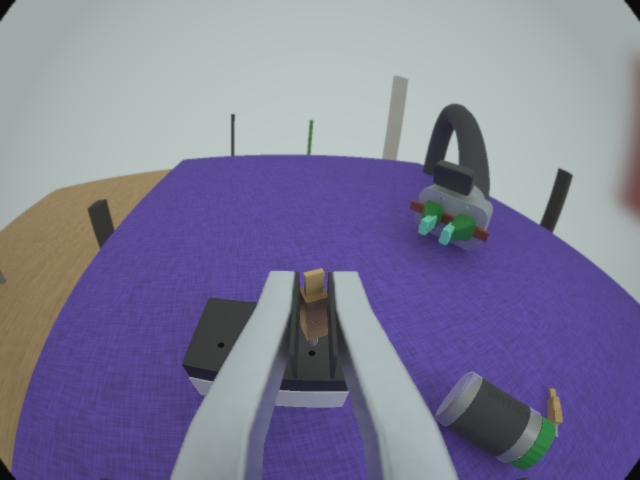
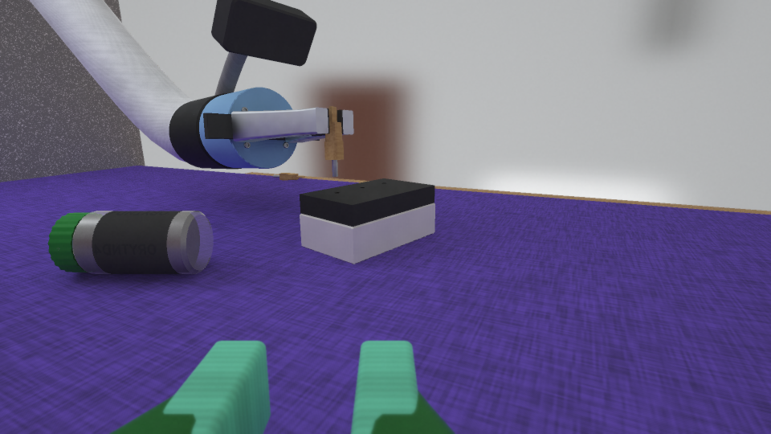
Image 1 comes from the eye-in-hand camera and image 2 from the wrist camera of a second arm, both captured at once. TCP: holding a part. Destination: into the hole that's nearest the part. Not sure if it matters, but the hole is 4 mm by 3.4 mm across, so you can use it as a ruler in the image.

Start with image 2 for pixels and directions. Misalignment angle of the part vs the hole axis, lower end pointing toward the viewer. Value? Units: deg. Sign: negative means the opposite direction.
6

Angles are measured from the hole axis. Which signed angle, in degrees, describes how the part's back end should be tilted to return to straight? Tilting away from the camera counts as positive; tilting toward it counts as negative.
-6°

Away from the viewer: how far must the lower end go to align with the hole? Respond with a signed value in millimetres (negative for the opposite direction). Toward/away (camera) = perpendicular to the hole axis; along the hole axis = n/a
-0.8

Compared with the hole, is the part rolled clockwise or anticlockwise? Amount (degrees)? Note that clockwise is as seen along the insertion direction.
Unclear from this view: somewhere between 16 deg anticlockwise and 53 deg anticlockwise. I'd look again from closer, or from another side.

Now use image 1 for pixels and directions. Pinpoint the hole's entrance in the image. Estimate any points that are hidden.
(311, 353)

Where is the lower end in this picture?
(313, 343)

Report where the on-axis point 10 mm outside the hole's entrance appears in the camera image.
(313, 341)

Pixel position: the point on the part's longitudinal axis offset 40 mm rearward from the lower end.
(314, 281)

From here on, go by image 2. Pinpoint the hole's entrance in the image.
(337, 192)

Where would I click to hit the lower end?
(335, 176)

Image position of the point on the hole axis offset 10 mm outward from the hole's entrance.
(336, 177)

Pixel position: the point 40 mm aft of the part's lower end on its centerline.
(332, 113)

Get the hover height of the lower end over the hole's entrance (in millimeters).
10.7 mm

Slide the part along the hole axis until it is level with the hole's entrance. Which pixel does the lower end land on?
(335, 192)

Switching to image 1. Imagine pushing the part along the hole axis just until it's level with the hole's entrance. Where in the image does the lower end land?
(312, 355)
